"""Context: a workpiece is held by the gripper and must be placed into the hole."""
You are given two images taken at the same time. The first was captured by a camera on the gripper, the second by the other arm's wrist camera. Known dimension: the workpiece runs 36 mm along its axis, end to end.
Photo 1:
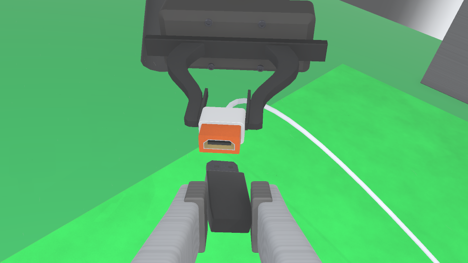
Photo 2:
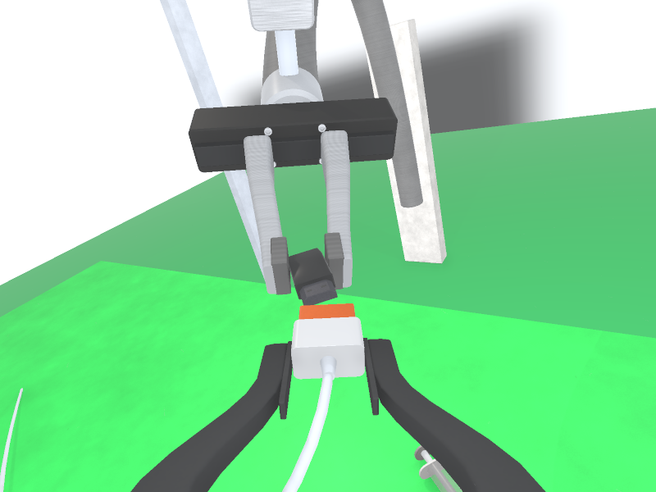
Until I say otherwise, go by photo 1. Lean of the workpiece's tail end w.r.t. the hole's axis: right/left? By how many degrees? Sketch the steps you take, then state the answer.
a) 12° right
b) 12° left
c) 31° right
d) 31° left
Leading end at (221, 164)
30 mm back along its center line: (229, 213)
If it were straight, that would be at (213, 213)
The difference has a component of 15.9 px right
At about 2.58 px/mm, that's 15.9 / 2.58 = 6.2 mm
Its tail end leans asin(6.2 / 30) = 12° that way, so its leading end points left
=> a
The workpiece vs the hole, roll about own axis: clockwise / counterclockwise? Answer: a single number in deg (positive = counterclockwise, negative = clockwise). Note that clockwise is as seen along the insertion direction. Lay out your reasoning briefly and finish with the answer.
Across its leading end, its midline runs from (206, 163) to (237, 165)
Matched to the hole, that would run from (206, 165) to (237, 163)
So it's rolled about 10° clockwise
=> -10
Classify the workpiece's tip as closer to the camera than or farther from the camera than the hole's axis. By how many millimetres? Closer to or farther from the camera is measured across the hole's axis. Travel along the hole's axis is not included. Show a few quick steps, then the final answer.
Photo 1: leading end at (221, 164), hole at (219, 144)
Photo 2: leading end at (319, 298), hole at (327, 315)
Let g be the gap along the axis, d the offset away from photo 1's camera, and s the offset to the right in photo 1
s ≈ 3.0 mm
In photo 1 it looks 8.5 mm out along the axis: 0.6 g + 0.8 d - 0.01 s = 8.5
In photo 2 it looks 6.9 mm out along the axis: 0.59 g - 0.79 d - 0.15 s = 6.9
Solving: g = 13.3 mm, d = 0.7 mm
=> farther, 0.7 mm
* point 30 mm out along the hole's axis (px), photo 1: (210, 187)
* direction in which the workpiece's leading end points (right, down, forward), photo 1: [-0.12, -0.57, 0.81]
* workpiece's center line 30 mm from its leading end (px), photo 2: (307, 264)
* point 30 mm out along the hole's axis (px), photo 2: (326, 274)
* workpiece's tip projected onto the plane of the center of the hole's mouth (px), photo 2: (319, 318)
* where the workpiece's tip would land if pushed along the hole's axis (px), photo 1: (224, 146)
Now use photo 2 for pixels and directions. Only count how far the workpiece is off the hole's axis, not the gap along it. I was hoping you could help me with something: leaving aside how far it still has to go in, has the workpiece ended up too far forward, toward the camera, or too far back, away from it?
back
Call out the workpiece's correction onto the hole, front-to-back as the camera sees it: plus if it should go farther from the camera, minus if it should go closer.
-1.3 mm
